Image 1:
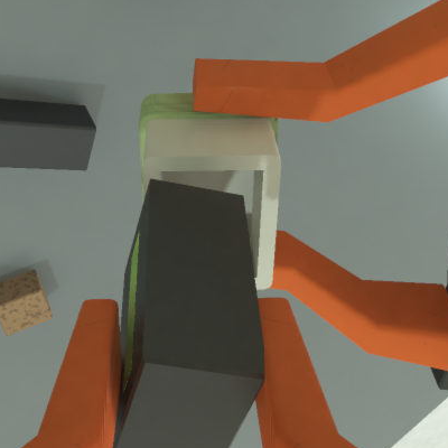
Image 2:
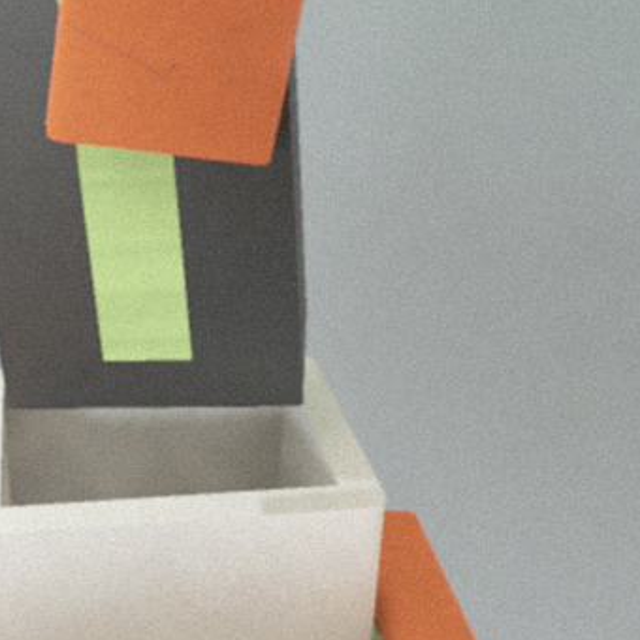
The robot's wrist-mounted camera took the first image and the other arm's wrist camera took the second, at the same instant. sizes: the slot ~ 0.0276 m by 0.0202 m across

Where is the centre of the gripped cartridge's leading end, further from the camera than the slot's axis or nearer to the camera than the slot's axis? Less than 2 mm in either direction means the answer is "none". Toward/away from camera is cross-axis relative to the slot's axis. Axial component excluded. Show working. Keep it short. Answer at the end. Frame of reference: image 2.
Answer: Image 2: tip at (166, 359), slot at (157, 431)
Image 1: tip at (181, 233), slot at (211, 227)
Let g be the gap along the axis, d the offset away from image 2's camera, and s the offset to the right in image 2
s ≈ 0.8 mm
In image 2 it looks 6.6 mm out along the axis: 0.86 g + 0.52 d = 6.6
In image 1 it looks -6.0 mm across the axis (right is positive): -0.98 d + 0.18 s = -6.0
Solving: g = 3.9 mm, d = 6.3 mm
=> Further

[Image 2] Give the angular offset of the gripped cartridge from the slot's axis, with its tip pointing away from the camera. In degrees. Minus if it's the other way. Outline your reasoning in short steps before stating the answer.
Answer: Tip at (166, 359)
10 mm back along its center line: (156, 261)
If it were straight, that would be at (167, 260)
The difference has a component of 0.7 px nearer to the camera
At about 4.26 px/mm, that's 0.7 / 4.26 = 0.2 mm
Its tail end leans asin(0.2 / 10) = 1° that way, so its tip points further from the camera
=> 1

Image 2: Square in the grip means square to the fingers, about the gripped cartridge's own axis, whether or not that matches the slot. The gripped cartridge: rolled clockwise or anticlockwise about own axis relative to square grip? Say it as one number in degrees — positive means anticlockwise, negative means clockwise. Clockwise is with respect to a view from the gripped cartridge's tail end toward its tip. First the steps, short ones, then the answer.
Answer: Across its tip, its midline runs from (38, 362) to (299, 357)
Square in the fingers, that would run from (35, 377) to (296, 342)
So it's rolled about 14° clockwise
=> -14

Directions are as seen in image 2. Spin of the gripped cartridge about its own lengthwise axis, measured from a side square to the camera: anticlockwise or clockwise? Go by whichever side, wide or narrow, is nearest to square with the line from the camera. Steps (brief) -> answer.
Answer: Across its tip, its midline runs from (38, 362) to (299, 357)
Square to the camera, that would run from (35, 373) to (298, 346)
So it's rolled about 10° clockwise
=> Clockwise

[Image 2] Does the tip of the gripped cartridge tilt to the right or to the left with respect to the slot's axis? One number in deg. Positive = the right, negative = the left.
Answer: 5

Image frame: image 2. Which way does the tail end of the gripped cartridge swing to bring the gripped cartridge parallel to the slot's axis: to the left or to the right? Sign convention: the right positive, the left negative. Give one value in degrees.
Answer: 5

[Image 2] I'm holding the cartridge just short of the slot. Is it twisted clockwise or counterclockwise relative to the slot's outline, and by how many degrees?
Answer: Clockwise, 14 degrees.

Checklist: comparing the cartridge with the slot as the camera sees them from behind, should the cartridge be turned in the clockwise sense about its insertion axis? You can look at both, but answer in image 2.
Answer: No
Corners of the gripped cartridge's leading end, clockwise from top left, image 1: (152, 179), (239, 195), (206, 281), (127, 268)
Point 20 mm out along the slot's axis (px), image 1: (215, 295)
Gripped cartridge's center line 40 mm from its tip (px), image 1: (184, 416)
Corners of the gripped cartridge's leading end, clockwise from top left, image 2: (58, 321), (301, 315), (297, 406), (16, 409)
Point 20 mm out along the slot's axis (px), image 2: (157, 220)
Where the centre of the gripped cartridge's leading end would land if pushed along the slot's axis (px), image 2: (166, 397)
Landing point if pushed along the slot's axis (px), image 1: (181, 221)

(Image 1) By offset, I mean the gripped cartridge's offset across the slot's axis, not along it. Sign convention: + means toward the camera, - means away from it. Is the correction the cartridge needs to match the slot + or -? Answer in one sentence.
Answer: The correction is -.

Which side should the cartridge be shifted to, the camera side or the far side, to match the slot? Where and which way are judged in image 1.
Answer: The far side, 1.7 mm.
